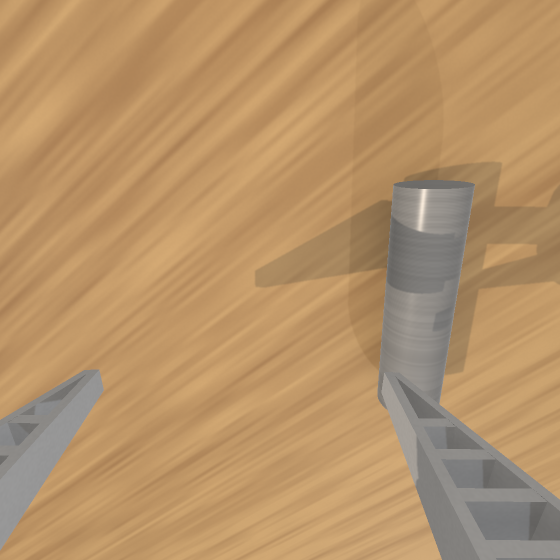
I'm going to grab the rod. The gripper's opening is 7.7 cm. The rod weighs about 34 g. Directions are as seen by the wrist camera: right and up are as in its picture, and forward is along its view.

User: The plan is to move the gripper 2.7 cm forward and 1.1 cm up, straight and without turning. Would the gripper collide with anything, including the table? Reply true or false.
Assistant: false

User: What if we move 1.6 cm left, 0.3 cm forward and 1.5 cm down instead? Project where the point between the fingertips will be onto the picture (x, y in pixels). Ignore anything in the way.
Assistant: (188, 428)

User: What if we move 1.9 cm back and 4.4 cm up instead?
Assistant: (232, 203)

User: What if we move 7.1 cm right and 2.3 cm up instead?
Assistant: (501, 296)

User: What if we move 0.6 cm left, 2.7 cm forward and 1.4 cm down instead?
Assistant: (234, 398)

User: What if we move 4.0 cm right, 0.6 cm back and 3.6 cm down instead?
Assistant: (395, 527)
